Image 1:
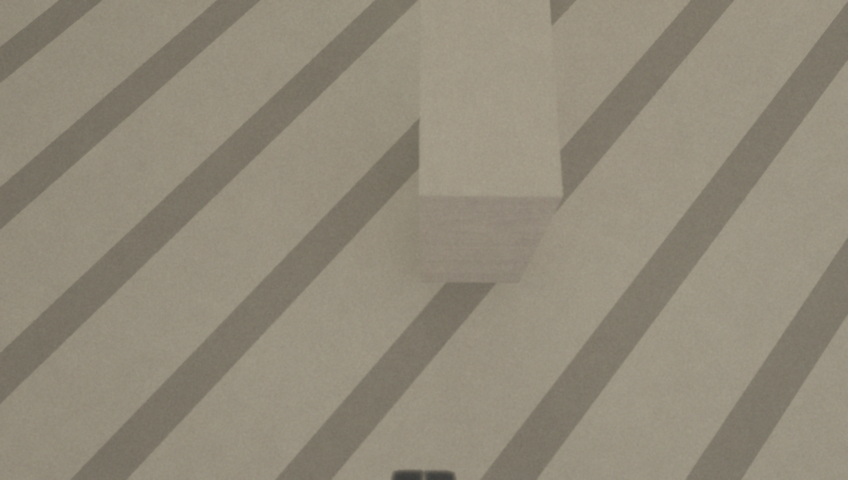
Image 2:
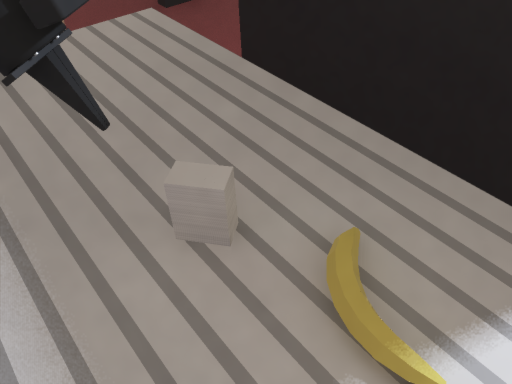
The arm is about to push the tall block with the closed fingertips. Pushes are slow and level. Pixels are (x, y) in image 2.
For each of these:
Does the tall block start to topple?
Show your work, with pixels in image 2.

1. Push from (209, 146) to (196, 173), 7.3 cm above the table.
Center of mass: (203, 204)
The push is 7.3 cm up, and the edge of the base is 1.8 cm past the center of mass.
Tipping takes table friction over about 0.2, and most tables have more.
Answer: Yes
